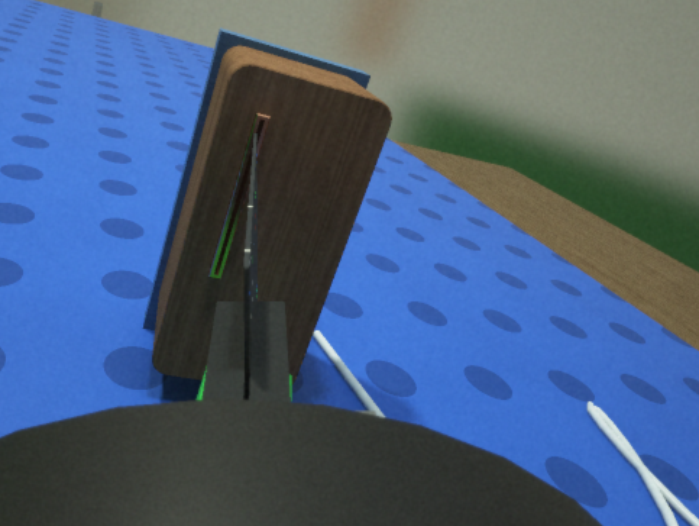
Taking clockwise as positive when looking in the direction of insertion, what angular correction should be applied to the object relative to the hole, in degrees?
16°

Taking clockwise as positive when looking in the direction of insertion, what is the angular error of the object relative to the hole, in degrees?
-16°

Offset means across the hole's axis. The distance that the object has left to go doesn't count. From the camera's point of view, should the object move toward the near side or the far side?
Toward the near side.

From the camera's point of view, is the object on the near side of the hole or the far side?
The far side.

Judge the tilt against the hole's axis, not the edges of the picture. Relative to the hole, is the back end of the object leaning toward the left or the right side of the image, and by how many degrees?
Toward the left side, 6 degrees

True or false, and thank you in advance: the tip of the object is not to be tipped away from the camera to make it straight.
True

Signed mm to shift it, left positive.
4.4 mm

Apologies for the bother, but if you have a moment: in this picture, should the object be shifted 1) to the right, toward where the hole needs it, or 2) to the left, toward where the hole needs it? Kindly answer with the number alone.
2
